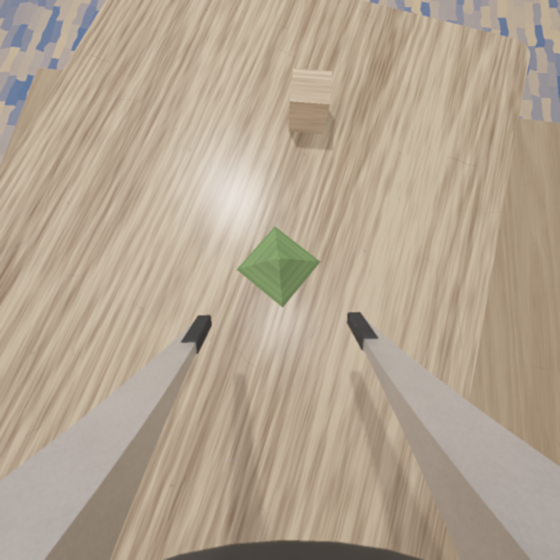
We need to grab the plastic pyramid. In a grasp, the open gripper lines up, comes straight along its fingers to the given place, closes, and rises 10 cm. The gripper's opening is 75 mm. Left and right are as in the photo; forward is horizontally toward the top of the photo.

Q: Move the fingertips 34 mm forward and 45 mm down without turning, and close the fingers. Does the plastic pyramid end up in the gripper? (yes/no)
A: no

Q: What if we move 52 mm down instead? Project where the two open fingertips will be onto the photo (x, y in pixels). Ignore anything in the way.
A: (229, 324) and (329, 322)

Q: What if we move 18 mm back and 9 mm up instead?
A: (205, 356) and (352, 353)

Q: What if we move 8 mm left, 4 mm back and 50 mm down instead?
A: (217, 330) and (319, 328)

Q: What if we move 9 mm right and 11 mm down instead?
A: (232, 321) and (357, 319)

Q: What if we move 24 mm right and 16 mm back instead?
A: (254, 350) and (392, 348)

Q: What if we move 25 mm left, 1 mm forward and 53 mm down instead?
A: (195, 322) and (295, 320)

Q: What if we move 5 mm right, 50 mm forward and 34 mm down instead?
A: (234, 252) and (338, 250)
